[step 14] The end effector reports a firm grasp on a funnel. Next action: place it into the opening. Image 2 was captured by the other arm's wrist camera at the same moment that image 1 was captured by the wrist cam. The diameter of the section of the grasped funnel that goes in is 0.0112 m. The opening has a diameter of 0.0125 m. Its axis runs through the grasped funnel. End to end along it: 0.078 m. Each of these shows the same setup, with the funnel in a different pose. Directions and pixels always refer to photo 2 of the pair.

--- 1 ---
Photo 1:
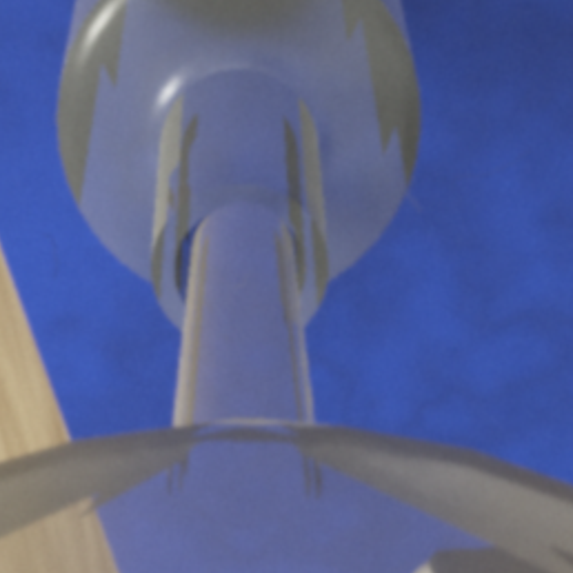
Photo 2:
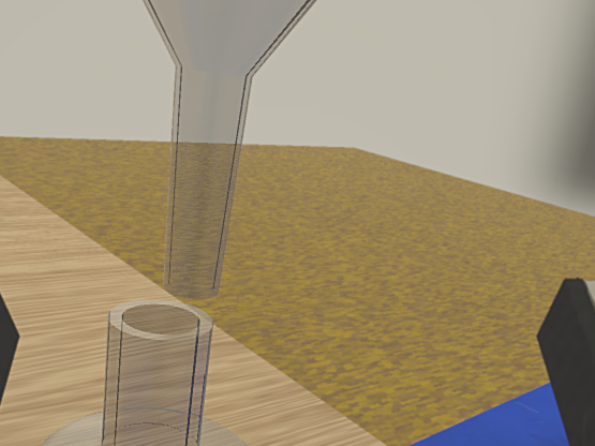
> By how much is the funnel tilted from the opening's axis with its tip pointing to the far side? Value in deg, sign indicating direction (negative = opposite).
0
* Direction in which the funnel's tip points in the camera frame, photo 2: [-0.14, 0.92, 0.36]

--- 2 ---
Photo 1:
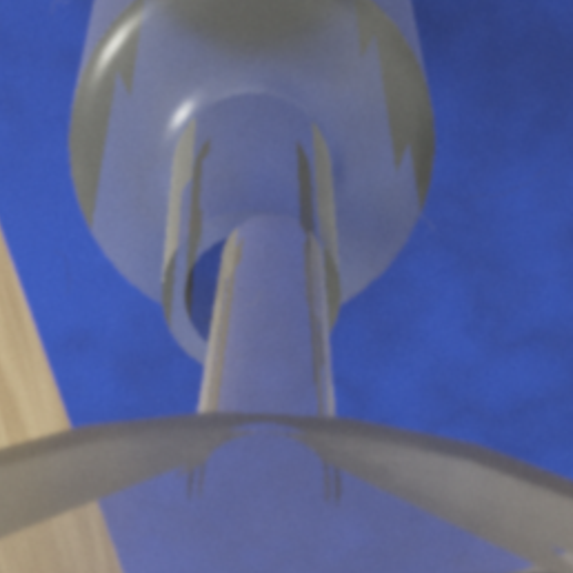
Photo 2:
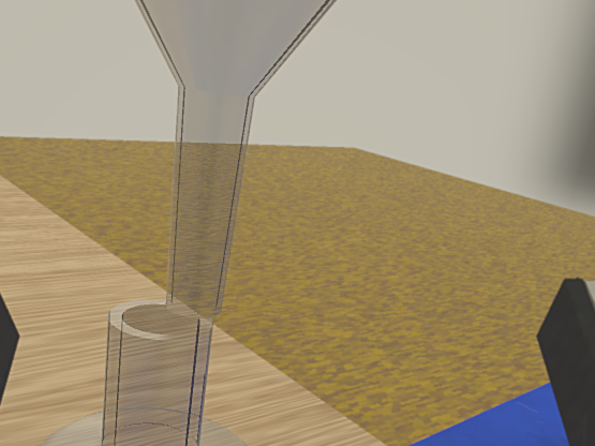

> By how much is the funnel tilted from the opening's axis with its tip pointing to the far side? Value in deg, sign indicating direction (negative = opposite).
-2
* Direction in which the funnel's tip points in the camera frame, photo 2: [-0.14, 0.93, 0.34]

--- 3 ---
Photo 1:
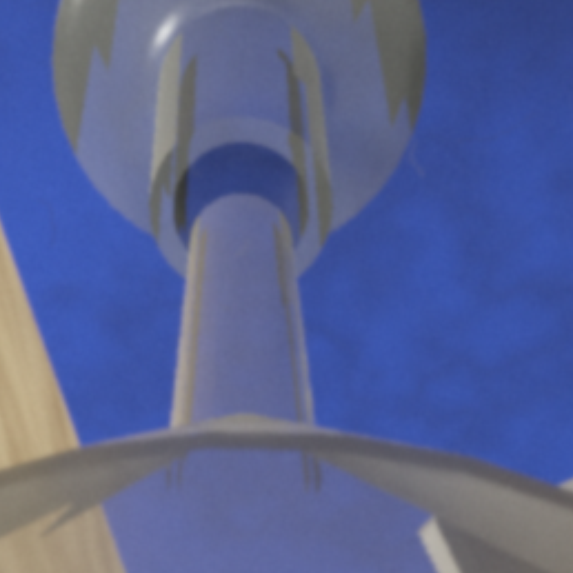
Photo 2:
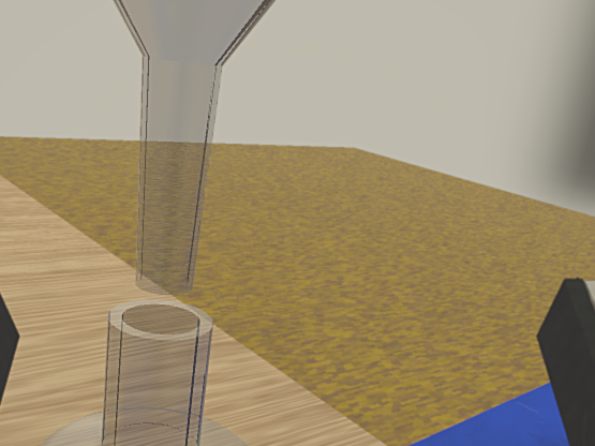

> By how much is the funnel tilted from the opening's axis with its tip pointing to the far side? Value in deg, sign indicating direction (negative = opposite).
0
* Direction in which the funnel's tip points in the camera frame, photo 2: [-0.13, 0.92, 0.37]

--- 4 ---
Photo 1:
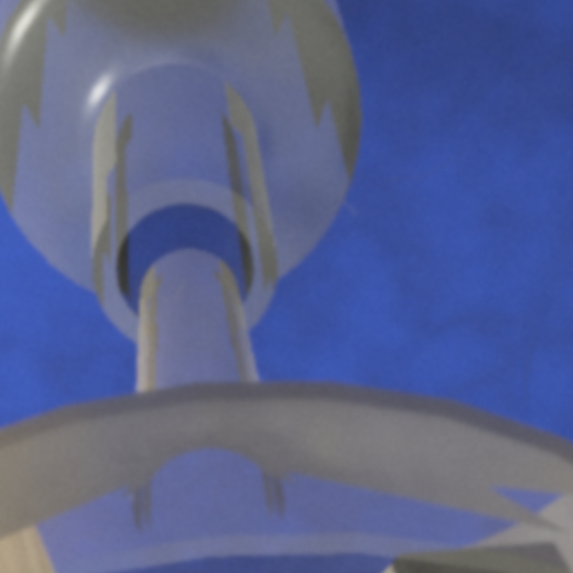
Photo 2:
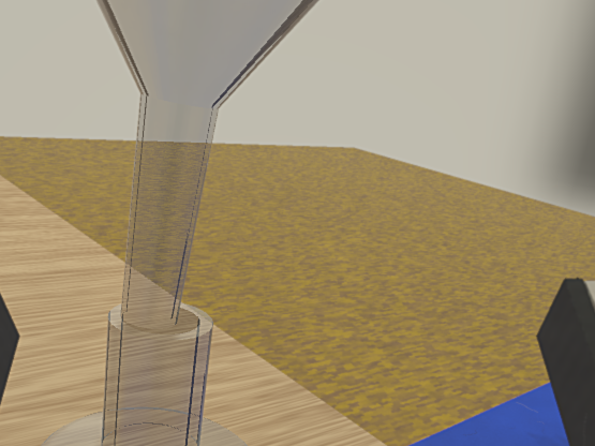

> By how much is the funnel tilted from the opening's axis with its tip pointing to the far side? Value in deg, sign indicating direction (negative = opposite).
-1
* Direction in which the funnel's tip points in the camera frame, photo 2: [-0.19, 0.92, 0.33]
